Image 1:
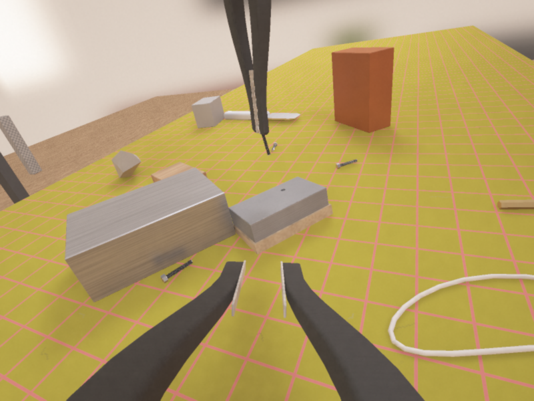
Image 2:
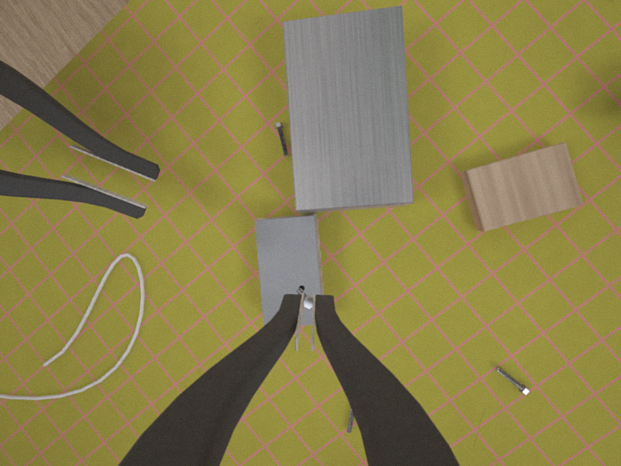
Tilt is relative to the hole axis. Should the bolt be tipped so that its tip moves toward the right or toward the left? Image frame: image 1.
Its tip should move toward the left.
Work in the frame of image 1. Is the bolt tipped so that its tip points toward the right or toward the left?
Its tip points toward the right.
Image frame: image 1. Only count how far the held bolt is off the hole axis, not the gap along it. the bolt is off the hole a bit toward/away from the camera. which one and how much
toward, 2 mm
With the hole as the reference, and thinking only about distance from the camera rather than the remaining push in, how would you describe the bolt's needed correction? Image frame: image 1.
Further from the camera
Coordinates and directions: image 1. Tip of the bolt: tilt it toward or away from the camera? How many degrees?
Away, 14°
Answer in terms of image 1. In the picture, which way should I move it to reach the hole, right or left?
right
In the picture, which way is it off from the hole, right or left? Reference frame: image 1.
left
